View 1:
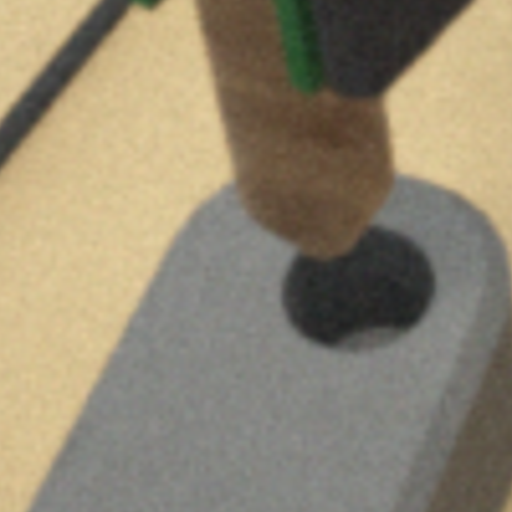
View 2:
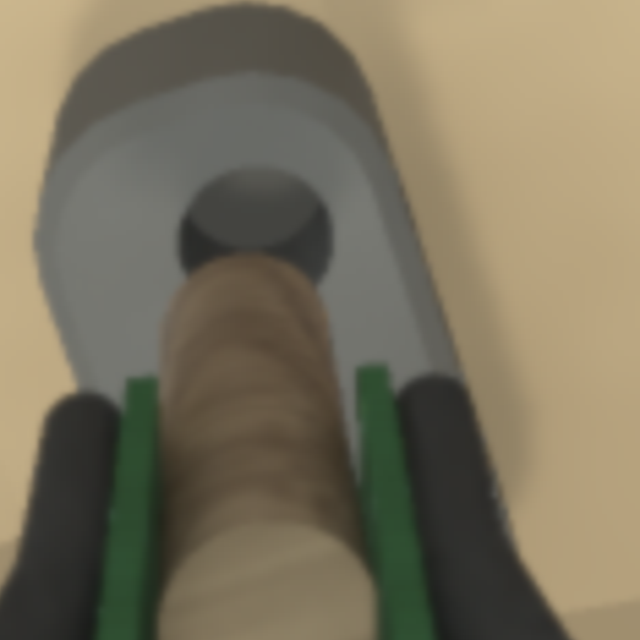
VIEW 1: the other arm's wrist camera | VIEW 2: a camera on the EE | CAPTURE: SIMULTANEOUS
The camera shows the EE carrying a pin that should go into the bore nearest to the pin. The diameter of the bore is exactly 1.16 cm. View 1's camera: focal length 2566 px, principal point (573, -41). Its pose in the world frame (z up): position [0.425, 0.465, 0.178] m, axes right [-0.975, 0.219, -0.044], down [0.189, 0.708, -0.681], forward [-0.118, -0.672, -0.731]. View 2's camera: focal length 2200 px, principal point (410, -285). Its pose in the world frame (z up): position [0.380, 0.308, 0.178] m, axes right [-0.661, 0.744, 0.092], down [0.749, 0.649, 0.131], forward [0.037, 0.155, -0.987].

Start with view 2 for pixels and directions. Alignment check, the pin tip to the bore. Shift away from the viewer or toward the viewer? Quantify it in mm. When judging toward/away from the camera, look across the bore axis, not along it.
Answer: 1.0 mm toward
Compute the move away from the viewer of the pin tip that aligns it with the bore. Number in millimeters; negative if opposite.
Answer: -1.0
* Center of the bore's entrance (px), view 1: (358, 287)
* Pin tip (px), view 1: (326, 231)
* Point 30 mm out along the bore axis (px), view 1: (310, 21)
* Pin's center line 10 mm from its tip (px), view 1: (310, 147)
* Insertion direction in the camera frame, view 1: [0.04, 0.68, 0.73]
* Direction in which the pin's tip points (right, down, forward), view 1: [0.04, 0.67, 0.74]
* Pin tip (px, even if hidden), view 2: (242, 294)
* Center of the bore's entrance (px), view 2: (256, 241)
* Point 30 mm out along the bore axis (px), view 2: (267, 424)
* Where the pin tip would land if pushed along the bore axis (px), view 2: (240, 255)
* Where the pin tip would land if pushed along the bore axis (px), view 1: (337, 289)
